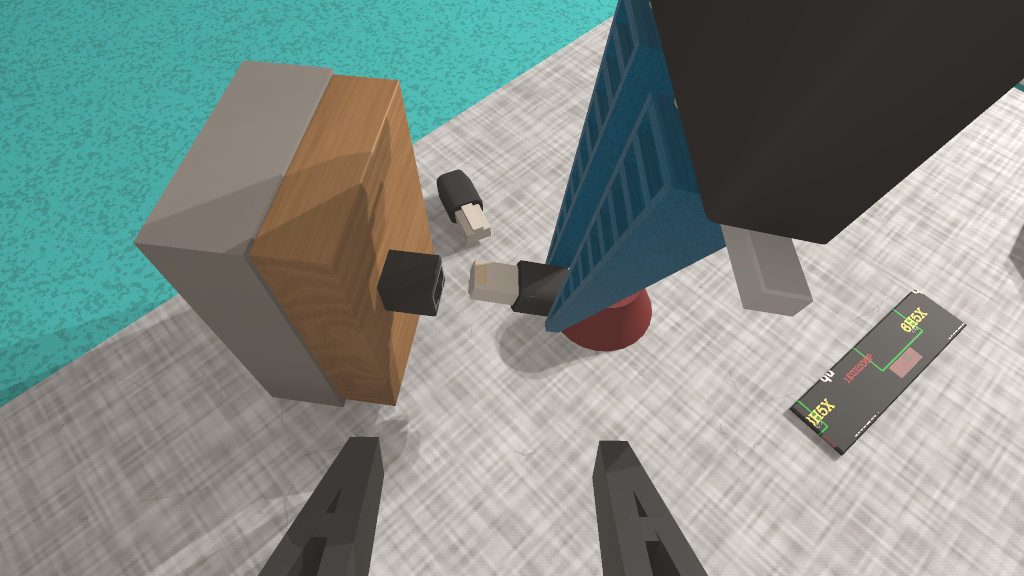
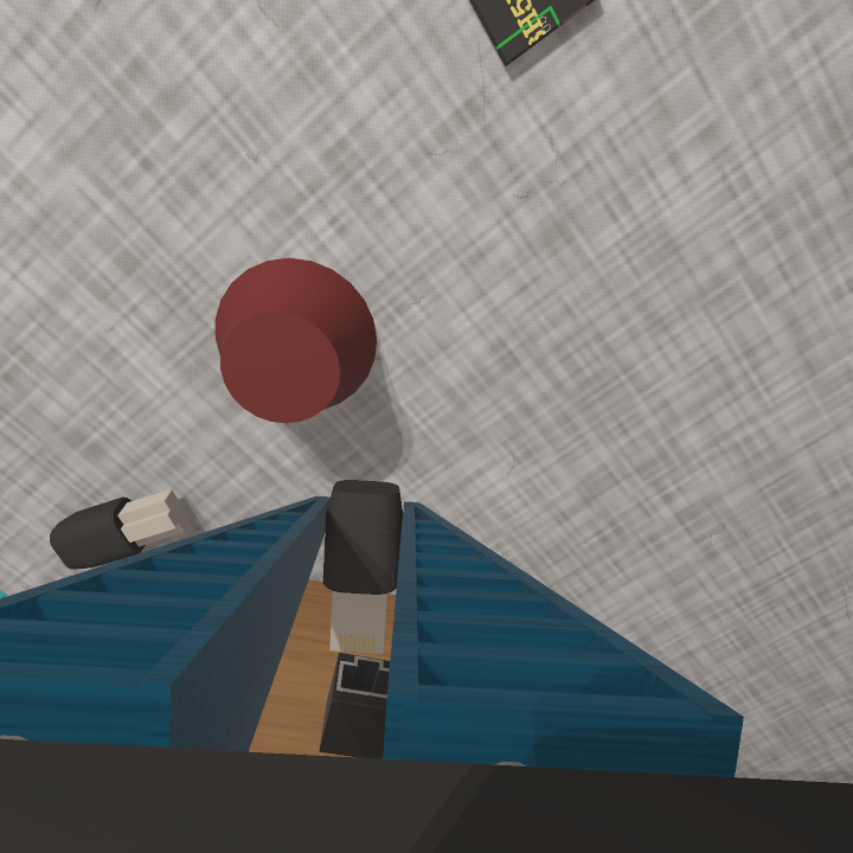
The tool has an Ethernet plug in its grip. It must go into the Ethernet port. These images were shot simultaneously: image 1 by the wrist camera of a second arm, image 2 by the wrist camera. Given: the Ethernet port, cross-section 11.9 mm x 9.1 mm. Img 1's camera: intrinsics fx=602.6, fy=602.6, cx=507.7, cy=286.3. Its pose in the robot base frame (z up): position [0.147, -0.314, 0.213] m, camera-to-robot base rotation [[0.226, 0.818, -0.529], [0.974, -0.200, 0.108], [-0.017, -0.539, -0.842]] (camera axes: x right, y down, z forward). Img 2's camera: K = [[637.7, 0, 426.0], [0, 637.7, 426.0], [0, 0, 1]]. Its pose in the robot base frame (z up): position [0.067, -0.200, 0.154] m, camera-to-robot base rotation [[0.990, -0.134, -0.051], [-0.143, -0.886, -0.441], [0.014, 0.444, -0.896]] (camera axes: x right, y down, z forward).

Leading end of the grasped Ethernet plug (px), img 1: (472, 278)
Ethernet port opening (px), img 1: (438, 286)
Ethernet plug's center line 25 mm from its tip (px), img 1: (544, 290)
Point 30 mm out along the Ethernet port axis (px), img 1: (530, 297)
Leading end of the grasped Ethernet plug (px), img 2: (357, 646)
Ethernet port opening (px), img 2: (367, 679)
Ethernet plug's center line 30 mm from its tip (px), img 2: (365, 515)
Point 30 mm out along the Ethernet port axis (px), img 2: (395, 579)
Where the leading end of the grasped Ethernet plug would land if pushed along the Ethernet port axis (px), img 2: (349, 678)
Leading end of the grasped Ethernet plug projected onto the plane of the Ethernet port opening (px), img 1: (441, 275)
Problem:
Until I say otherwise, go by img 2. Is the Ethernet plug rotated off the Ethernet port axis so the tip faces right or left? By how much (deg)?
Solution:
Right, 11 degrees
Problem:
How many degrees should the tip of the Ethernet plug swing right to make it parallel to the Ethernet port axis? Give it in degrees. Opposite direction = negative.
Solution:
-11
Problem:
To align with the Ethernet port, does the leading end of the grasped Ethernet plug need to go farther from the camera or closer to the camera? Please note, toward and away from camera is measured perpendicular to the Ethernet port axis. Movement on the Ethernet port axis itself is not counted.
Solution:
Farther
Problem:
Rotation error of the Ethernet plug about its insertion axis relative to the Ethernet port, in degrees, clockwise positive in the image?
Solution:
+3
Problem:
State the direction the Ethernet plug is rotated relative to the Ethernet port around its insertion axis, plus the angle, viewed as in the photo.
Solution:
clockwise, 3°
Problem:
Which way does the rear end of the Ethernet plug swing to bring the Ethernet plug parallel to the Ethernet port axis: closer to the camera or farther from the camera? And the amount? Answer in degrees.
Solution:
Closer, 17 degrees
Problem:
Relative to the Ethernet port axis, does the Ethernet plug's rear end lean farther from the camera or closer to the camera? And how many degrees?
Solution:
Farther, 17 degrees
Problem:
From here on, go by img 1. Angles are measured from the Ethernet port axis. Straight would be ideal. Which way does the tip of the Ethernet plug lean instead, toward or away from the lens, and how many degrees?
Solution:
Toward the lens, 20°
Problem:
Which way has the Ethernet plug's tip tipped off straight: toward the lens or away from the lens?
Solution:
Toward the lens, by 20°.
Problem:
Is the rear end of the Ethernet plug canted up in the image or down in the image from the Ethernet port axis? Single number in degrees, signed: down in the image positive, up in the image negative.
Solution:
2
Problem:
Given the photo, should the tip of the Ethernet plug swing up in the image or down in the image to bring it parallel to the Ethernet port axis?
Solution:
Down
